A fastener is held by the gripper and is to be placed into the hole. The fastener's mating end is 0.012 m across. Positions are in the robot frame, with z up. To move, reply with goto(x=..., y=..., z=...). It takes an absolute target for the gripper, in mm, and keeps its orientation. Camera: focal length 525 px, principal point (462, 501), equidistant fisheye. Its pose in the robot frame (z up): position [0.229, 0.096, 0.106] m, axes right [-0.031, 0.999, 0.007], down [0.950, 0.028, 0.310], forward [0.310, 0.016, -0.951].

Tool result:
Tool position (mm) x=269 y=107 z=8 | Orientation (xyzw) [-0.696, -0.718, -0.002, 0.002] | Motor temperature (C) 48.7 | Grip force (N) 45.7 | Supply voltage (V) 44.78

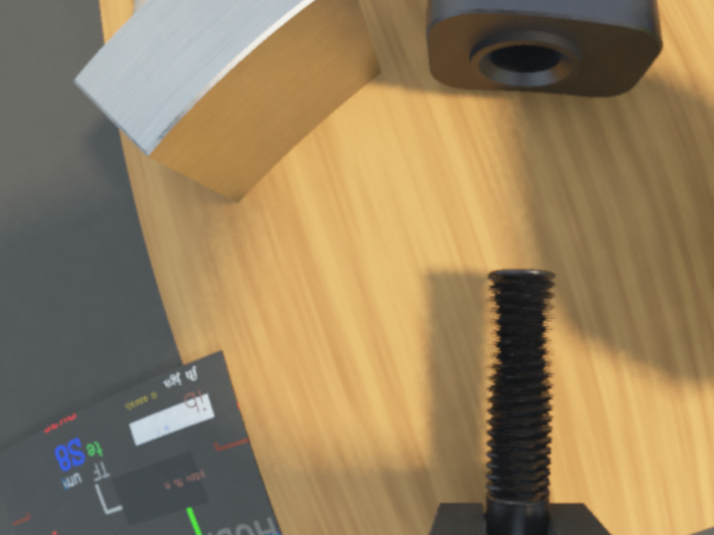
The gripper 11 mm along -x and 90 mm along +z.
goto(x=258, y=107, z=98)

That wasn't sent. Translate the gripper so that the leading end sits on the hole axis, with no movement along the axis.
goto(x=269, y=108, z=9)
